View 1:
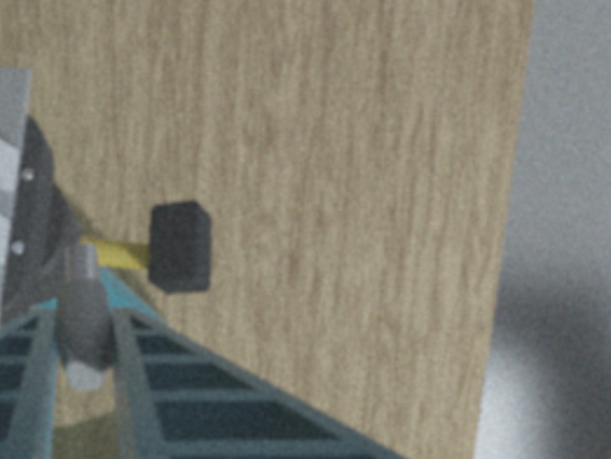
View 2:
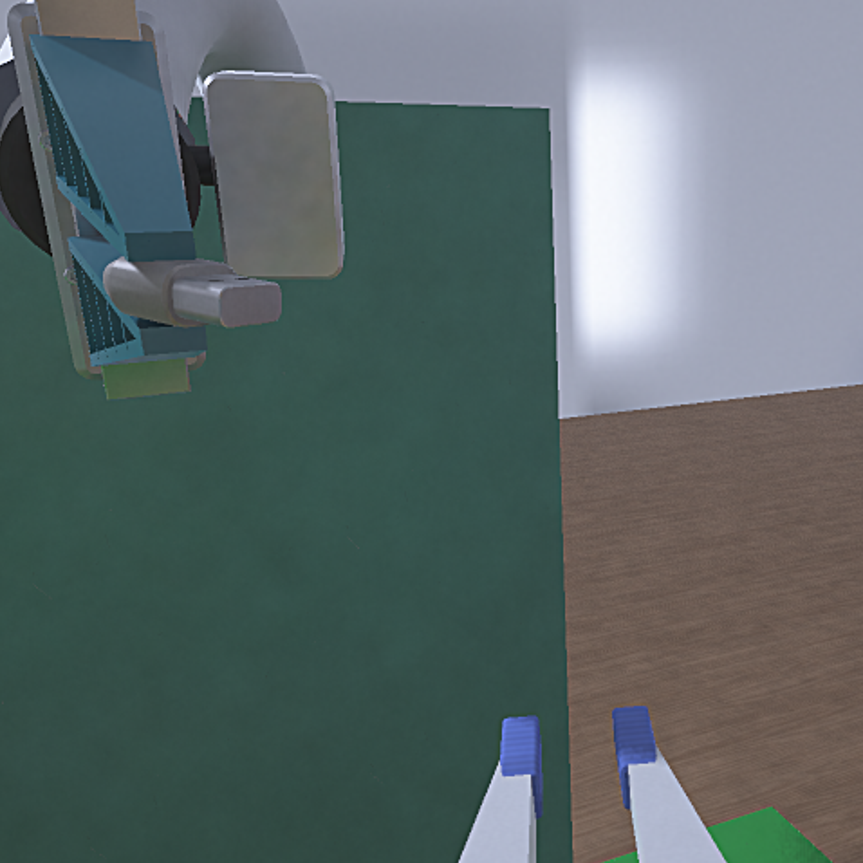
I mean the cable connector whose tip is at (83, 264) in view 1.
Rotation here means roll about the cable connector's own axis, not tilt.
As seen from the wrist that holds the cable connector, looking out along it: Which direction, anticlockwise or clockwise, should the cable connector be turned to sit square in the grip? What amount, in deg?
clockwise, 6.5°

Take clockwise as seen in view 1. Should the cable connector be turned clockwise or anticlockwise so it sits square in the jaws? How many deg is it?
clockwise, 6.5°
